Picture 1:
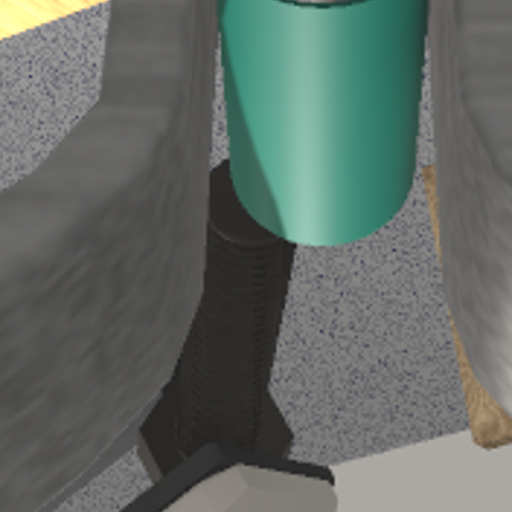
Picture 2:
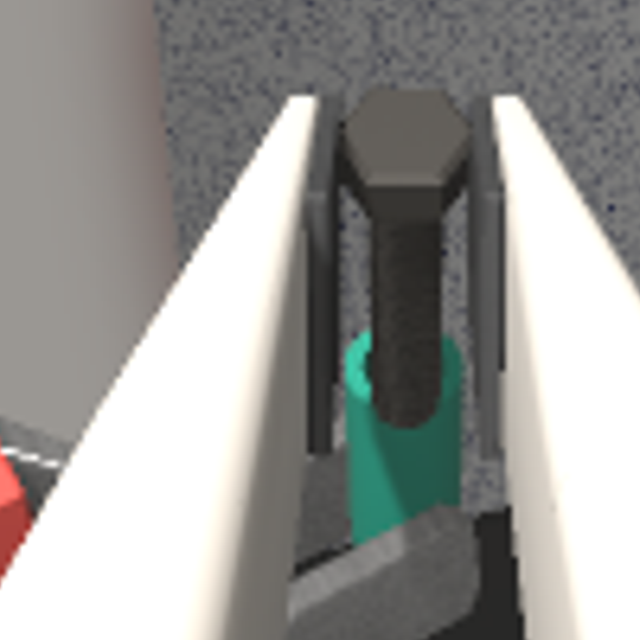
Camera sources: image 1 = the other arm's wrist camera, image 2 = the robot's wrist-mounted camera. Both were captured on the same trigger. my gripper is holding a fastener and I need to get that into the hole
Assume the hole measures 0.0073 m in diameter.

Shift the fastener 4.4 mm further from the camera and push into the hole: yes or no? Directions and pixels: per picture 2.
No. Tilt the fastener's tail end 7° further from the camera, pivoting on its leading end. Then make that move, and push it straight in.
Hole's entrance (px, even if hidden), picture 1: (322, 160)
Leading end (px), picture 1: (252, 196)
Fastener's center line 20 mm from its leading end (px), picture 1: (227, 359)
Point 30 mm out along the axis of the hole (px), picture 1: (322, 373)
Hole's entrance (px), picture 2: (403, 366)
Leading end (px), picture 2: (405, 401)
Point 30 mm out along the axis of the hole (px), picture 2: (400, 111)
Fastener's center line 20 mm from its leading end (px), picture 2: (406, 260)
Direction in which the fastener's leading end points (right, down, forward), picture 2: [0.00, 0.66, 0.75]
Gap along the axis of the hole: 0.5 mm
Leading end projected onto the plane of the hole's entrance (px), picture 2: (406, 405)
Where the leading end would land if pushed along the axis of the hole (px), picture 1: (252, 192)
